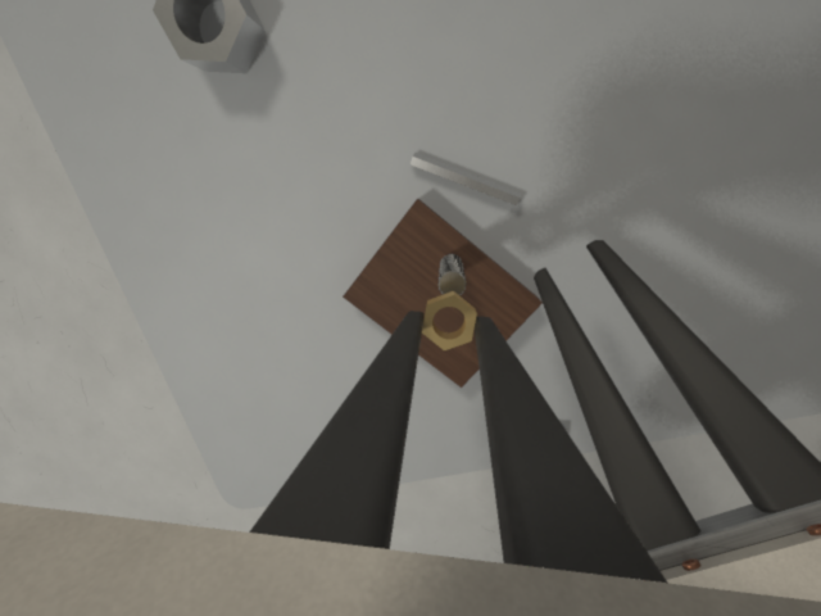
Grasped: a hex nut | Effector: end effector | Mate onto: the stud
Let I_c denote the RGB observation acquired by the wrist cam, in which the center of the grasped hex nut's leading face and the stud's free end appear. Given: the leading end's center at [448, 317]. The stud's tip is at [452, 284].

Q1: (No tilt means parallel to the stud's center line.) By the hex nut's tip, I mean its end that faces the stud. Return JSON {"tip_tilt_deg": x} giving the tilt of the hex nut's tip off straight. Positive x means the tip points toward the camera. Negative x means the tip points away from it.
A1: {"tip_tilt_deg": -5.6}

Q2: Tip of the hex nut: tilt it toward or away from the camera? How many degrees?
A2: Toward, 5.6°

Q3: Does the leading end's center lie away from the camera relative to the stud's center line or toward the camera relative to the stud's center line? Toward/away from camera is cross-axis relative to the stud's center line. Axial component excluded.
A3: away

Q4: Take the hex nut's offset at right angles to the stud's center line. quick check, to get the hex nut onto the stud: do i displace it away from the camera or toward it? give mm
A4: toward the camera, 11.3 mm
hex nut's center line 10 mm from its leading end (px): [449, 323]
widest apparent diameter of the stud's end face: 27 px
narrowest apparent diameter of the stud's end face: 26 px
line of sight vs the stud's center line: 13.3°
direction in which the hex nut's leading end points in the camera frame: [0.08, -0.20, 0.98]
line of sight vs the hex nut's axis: 12.4°
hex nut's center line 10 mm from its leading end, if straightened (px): [448, 325]
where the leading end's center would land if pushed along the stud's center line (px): [448, 310]
